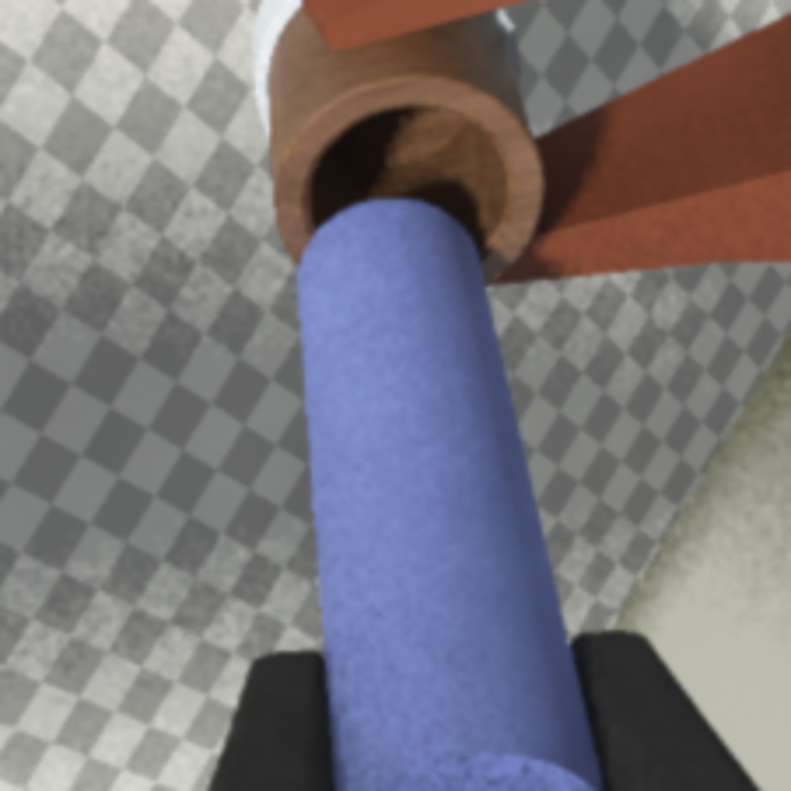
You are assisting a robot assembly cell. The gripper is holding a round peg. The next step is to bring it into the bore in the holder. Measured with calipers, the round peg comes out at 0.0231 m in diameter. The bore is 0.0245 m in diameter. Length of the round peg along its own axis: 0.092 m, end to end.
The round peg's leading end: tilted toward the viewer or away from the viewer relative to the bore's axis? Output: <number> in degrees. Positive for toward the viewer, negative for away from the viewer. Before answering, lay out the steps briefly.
Leading end at [389, 280]
50 mm back along its center line: [427, 531]
If it were straight, that would be at [429, 545]
The difference has a component of 13.7 px toward the viewer
At about 7.13 px/mm, that's 13.7 / 7.13 = 1.9 mm
Its back end leans asin(1.9 / 50) = 2° that way, so its leading end points away from the viewer
Final answer: -2

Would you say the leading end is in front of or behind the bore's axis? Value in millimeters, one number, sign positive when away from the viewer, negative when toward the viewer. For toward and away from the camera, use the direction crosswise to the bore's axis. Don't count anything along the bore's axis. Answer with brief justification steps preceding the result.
Leading end at [389, 280], bore at [409, 201]
Gap along the axis ≈ 0.6 mm
Pushed straight in, it lands at [388, 277]
Its miss has a component of 72.0 px away from the viewer
Scale that way ≈ 6.83 px/mm
Offset = 72.0 / 6.83 = 10.5 mm
Final answer: 10.5
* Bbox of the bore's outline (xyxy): [310, 111, 508, 284]
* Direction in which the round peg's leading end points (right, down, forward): [-0.05, -0.61, 0.79]
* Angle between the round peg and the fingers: 0°
